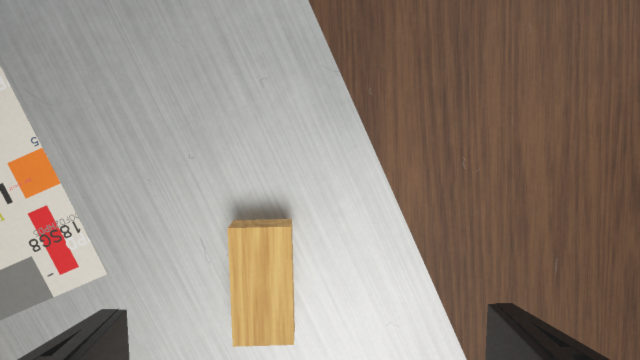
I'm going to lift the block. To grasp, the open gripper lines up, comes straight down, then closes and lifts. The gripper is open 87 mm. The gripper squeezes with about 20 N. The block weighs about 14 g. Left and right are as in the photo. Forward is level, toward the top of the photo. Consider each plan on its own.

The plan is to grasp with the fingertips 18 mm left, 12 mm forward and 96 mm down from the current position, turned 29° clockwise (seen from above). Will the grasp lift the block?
No

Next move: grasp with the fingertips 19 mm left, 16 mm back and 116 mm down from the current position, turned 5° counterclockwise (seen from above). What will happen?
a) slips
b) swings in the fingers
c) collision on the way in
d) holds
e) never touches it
c

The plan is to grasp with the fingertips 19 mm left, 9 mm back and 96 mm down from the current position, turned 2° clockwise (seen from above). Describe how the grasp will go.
It's held firmly, and lifts cleanly.

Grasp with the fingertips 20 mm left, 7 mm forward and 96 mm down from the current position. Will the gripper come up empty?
No.

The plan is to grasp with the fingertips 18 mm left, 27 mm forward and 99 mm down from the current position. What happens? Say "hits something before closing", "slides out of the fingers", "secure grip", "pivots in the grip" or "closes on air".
closes on air

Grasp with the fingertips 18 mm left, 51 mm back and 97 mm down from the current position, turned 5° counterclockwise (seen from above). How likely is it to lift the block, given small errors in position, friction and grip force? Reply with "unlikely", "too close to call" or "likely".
too close to call
